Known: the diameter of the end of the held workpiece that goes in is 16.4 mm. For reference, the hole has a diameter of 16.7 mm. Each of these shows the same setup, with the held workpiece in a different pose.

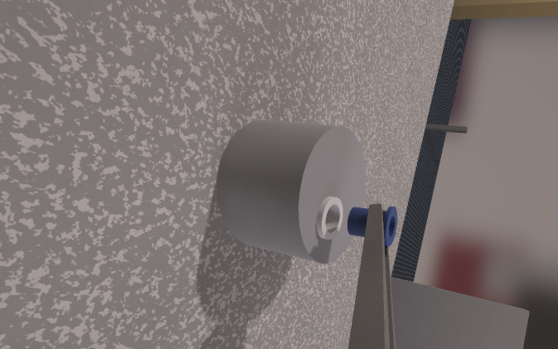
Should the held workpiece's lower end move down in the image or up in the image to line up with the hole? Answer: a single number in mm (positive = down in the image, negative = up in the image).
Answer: 0.8
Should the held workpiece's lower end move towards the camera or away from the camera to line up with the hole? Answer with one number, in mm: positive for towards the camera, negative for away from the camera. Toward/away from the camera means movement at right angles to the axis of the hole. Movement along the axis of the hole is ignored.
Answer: 2.4
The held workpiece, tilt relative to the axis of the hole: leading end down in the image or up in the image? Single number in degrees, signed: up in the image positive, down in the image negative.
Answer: -3
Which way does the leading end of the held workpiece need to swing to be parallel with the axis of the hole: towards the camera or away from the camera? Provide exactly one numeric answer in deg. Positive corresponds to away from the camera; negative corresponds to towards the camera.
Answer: 1
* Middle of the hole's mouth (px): [333, 218]

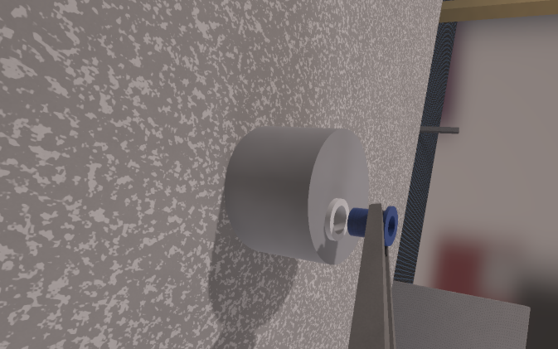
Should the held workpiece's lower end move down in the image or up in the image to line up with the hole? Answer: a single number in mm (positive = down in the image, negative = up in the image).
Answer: 0.1
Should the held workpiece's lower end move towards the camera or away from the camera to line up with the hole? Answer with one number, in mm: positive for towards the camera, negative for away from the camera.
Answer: 0.1
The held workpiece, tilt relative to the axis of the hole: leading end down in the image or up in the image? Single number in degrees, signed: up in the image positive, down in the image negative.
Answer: -1
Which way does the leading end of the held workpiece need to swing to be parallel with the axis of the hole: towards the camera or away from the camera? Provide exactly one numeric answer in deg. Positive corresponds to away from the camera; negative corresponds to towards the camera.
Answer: -2
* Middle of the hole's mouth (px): [340, 220]

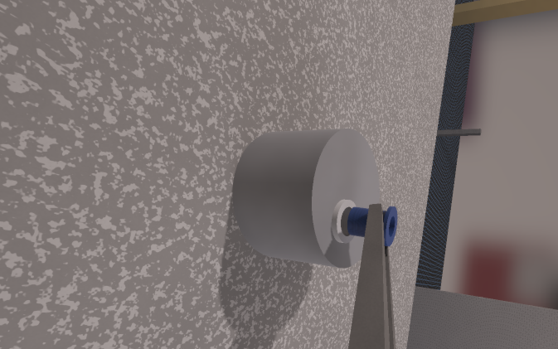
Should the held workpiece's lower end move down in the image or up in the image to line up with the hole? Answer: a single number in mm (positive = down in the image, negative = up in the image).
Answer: 0.6
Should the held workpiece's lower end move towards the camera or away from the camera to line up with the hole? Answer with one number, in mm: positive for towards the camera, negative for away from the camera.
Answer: 1.6
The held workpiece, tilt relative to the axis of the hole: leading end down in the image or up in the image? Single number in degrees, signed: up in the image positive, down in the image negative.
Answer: 3
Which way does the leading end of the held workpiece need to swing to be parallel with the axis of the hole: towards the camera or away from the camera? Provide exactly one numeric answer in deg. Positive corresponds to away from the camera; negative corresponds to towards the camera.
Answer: 6
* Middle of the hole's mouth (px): [348, 221]

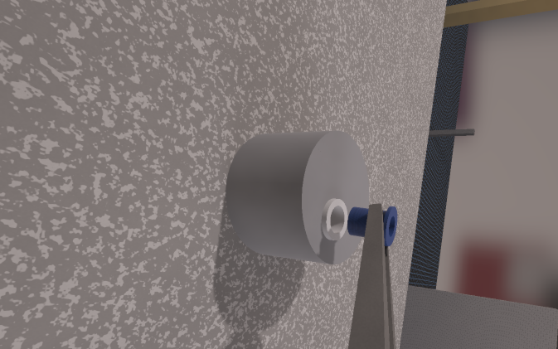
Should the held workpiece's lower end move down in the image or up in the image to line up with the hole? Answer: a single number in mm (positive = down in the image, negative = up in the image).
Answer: 0.0
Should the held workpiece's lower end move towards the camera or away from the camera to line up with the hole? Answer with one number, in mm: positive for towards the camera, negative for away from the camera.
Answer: -2.8
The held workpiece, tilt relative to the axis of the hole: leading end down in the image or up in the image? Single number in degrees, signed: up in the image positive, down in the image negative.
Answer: 3
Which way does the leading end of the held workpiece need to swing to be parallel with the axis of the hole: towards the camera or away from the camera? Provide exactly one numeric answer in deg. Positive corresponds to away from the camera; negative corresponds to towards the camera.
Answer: 5
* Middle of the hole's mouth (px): [337, 219]

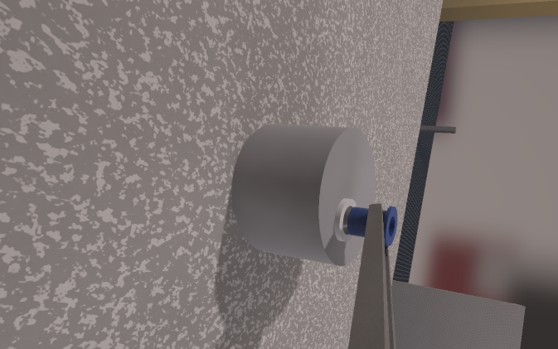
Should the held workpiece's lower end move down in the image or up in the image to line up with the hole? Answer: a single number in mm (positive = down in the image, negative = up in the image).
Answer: 0.0
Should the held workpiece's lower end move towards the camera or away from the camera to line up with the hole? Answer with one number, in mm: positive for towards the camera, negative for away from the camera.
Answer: 0.0
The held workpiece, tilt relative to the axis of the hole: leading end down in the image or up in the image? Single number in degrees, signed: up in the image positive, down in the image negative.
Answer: 0
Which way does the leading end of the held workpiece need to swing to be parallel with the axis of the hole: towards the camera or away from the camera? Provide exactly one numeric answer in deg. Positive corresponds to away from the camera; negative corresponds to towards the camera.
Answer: 0
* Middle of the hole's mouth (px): [349, 220]

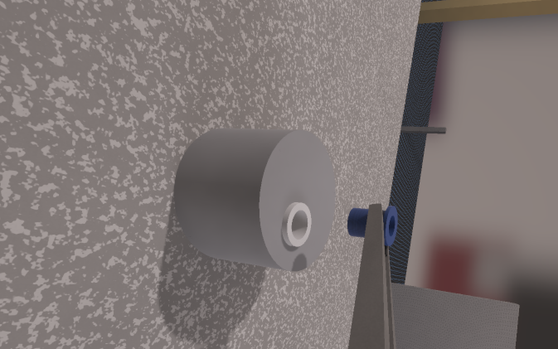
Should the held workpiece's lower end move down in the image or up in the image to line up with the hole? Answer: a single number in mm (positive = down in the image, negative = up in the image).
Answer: 5.1
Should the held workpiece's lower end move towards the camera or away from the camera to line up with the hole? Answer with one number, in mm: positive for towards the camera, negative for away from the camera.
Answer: 11.3
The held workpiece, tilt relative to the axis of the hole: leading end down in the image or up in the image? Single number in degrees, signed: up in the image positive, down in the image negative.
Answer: 0
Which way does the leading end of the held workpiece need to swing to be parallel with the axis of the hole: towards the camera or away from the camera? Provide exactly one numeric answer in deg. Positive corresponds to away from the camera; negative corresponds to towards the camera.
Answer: -2
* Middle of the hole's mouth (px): [300, 224]

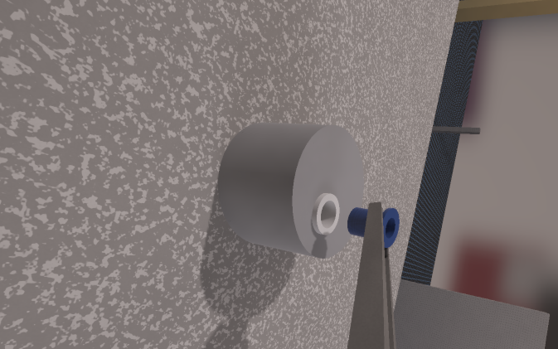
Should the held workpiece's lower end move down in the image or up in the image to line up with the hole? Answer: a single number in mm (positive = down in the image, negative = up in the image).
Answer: -1.4
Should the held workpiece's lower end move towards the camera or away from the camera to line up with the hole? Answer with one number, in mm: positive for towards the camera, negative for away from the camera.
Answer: 2.3
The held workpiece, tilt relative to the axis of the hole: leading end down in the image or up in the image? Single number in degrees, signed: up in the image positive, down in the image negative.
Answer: 2
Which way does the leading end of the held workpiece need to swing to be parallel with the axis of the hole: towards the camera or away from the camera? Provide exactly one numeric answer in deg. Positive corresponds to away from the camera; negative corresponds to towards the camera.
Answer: -6
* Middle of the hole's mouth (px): [328, 214]
